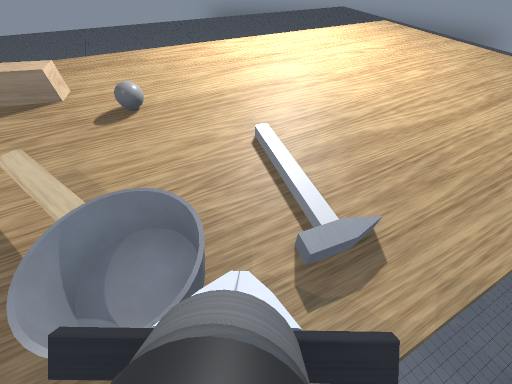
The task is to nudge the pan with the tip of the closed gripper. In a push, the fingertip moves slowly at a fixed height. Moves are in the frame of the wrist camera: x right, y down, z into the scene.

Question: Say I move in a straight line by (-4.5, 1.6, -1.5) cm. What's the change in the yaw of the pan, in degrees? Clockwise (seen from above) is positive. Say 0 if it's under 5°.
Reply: 24

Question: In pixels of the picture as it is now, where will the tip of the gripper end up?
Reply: (172, 305)

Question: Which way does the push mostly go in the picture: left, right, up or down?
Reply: left

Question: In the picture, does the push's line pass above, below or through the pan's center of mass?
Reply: Below it

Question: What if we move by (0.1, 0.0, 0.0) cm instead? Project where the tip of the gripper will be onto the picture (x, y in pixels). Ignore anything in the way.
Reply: (240, 273)

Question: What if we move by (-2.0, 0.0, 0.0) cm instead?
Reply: (213, 273)

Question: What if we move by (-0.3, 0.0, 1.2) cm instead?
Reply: (237, 268)

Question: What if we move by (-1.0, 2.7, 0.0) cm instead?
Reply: (225, 310)

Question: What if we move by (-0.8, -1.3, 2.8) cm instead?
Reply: (232, 247)

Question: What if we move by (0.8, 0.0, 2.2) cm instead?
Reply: (250, 264)
